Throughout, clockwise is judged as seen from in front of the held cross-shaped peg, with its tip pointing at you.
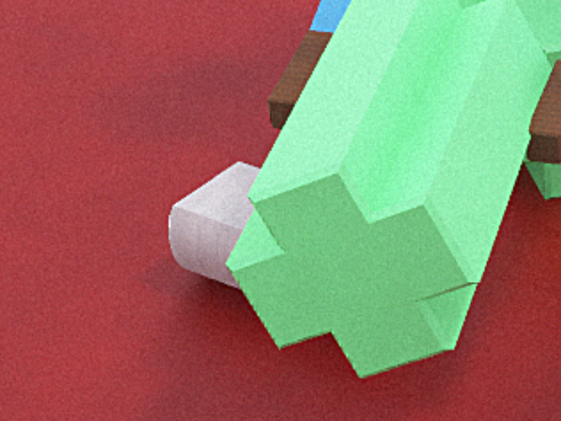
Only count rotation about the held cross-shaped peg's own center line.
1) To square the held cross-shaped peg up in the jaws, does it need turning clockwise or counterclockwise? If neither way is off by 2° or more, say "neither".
clockwise
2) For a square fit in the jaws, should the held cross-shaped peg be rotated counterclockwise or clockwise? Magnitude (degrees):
clockwise, 26°
